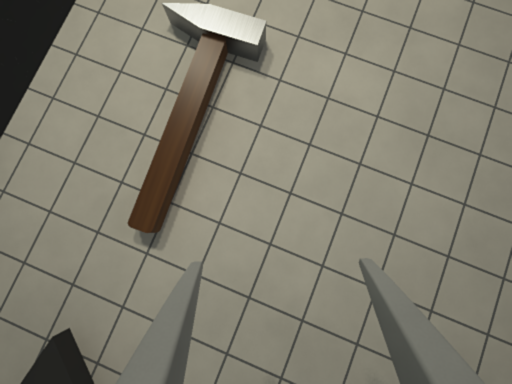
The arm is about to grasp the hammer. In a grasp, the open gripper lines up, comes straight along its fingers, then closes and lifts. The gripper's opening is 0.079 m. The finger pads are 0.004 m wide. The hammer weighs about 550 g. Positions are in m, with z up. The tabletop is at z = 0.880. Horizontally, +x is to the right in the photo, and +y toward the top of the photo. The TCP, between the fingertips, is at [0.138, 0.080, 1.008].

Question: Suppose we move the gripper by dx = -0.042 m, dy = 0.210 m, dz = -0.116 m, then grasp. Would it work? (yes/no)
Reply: yes

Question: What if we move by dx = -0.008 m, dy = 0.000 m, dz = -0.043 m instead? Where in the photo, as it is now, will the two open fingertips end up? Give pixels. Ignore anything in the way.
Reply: [204, 254] and [323, 252]

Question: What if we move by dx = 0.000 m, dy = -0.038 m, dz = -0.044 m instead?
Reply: [215, 313] and [337, 312]
